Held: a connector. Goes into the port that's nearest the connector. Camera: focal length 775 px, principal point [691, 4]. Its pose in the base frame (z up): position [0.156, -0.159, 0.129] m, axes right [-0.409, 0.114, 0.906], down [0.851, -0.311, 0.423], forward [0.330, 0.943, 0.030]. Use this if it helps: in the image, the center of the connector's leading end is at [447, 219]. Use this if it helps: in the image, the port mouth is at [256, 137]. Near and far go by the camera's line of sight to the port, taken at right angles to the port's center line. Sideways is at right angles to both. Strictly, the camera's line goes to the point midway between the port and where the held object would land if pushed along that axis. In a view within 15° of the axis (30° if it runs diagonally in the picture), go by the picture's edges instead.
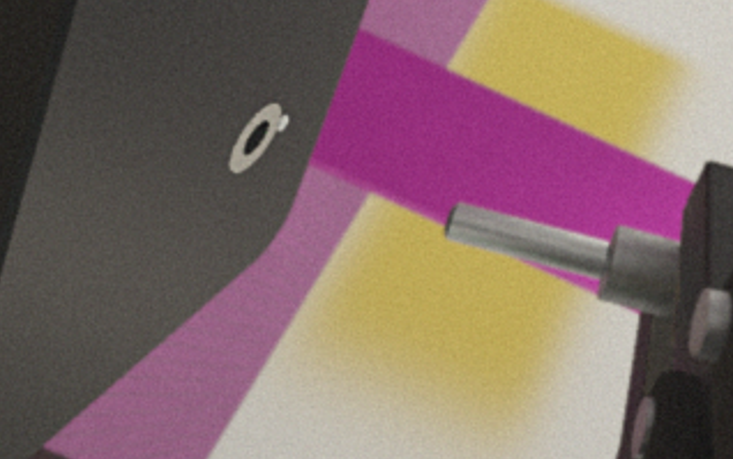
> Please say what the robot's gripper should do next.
Tilt the connector's rear end 9.1° toward the bottom of the picture and 2.5° toward the viewer, pivoting on its tip. Shift the connector 13.3 mm away from the viewer. Then guide it straight in.
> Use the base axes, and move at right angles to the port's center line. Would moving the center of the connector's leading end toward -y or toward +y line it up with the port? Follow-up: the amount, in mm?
+y, 9.8 mm
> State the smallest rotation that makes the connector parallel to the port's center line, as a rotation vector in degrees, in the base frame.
[8, 5, 0]
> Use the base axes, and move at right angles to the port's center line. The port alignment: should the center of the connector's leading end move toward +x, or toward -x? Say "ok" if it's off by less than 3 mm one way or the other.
+x
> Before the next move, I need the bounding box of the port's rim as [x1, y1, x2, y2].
[242, 119, 268, 155]
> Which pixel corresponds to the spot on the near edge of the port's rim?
[249, 134]
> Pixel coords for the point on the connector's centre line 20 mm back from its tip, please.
[625, 266]
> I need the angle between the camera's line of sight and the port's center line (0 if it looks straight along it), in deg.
69.5°
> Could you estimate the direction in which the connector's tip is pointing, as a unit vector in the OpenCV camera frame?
[-0.95, -0.30, -0.13]
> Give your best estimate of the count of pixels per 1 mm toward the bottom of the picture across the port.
8.8
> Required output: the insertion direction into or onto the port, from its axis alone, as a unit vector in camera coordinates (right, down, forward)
[-0.91, -0.42, -0.03]
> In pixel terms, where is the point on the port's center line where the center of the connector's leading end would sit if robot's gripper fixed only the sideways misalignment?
[458, 229]
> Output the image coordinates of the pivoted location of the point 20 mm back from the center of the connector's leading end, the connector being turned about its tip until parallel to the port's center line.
[616, 296]
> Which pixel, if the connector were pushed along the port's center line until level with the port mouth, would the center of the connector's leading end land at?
[215, 114]
